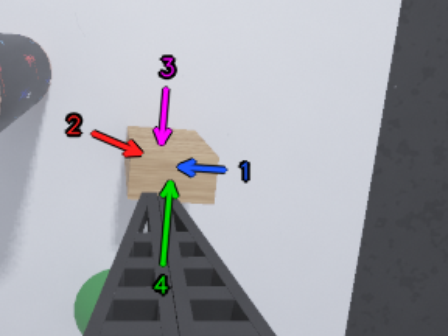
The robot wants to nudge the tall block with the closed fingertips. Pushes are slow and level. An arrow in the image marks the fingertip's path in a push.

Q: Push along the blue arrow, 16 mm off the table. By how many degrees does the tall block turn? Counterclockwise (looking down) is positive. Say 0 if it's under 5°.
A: -23

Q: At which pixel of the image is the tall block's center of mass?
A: [165, 160]

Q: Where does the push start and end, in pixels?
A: From [224, 169] to [180, 167]
